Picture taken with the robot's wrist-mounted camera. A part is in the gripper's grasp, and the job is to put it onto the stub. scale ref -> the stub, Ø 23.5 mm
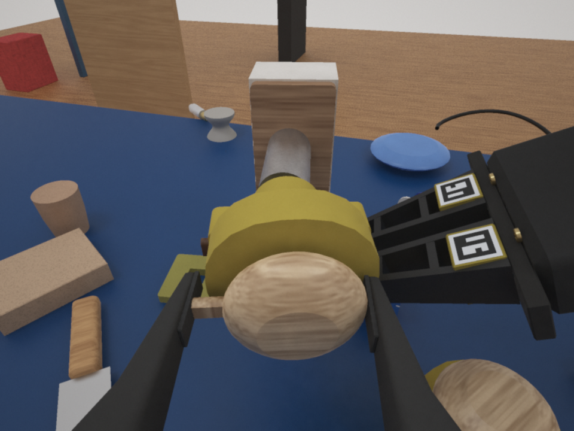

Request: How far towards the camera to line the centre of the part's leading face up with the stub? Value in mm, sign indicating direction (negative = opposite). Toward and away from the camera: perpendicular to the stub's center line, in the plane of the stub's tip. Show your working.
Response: Leading end at [286, 204], stub at [283, 195]
Gap along the axis ≈ 8.7 mm
Pushed straight on, it lands at [287, 193]
Its miss has a component of 2.4 px towards the camera
Scale that way ≈ 1.86 px/mm
Offset = 2.4 / 1.86 = 1.3 mm
So: -1.3
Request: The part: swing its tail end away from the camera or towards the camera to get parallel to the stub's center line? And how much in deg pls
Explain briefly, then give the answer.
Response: Leading end at [286, 204]
50 mm back along its center line: [294, 298]
If it were straight, that would be at [276, 294]
The difference has a component of 3.1 px away from the camera
At about 2.07 px/mm, that's 3.1 / 2.07 = 1.5 mm
Its tail end leans asin(1.5 / 50) = 2° that way, so its leading end points towards the camera
So: 2° towards
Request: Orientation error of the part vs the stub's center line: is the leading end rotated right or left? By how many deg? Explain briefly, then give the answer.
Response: Leading end at [286, 204]
50 mm back along its center line: [294, 298]
If it were straight, that would be at [276, 294]
The difference has a component of 18.1 px right
At about 3.11 px/mm, that's 18.1 / 3.11 = 5.8 mm
Its tail end leans asin(5.8 / 50) = 7° that way, so its leading end points left
So: 7° left
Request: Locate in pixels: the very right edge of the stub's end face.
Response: [309, 198]
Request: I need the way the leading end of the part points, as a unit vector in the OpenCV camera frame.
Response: [-0.05, -0.63, 0.77]
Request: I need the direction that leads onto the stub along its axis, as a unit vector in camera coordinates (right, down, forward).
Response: [0.06, -0.60, 0.80]
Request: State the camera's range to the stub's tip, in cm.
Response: 16.6 cm
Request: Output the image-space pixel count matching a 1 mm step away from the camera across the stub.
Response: 1.8
